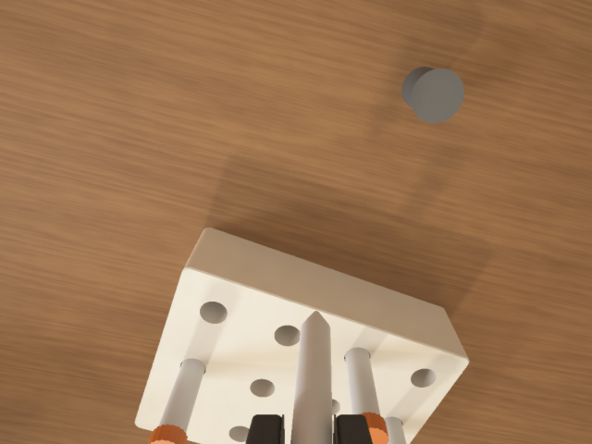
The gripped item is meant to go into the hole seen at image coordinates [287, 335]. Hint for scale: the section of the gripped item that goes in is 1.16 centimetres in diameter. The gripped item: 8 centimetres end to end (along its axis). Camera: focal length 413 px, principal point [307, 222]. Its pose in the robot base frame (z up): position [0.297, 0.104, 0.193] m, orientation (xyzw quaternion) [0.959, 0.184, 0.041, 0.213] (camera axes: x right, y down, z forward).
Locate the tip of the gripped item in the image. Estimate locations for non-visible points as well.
[316, 313]

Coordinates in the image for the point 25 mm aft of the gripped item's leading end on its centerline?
[314, 356]

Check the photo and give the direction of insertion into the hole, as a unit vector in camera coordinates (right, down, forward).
[0.00, -0.42, 0.91]

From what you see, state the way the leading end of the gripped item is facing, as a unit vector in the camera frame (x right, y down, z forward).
[0.04, -0.40, 0.92]

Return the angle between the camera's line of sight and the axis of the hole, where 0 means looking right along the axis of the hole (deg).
40

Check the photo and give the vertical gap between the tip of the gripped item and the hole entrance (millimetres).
17

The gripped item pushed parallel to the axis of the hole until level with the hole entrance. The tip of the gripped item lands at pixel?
[315, 290]

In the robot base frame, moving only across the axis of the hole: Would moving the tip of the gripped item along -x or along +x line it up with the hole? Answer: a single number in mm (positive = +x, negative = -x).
-2

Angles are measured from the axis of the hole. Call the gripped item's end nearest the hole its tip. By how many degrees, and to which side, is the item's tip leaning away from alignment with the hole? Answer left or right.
2 degrees, right

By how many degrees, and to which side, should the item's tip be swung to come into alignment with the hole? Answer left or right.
2 degrees, left

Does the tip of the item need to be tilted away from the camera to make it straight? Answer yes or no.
no

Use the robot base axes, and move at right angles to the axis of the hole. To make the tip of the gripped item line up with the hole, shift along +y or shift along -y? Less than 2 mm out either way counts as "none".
-y

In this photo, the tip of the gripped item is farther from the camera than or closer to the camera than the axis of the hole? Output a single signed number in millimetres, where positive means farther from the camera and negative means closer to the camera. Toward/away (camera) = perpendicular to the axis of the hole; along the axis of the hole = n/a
-26

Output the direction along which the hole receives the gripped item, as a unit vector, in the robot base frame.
[0.00, 0.00, -1.00]

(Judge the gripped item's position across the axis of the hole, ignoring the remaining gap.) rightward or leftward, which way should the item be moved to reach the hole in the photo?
leftward

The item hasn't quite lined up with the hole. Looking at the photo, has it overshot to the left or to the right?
It has overshot to the right.

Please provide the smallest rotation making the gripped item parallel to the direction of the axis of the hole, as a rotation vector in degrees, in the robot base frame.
[1, 3, 0]
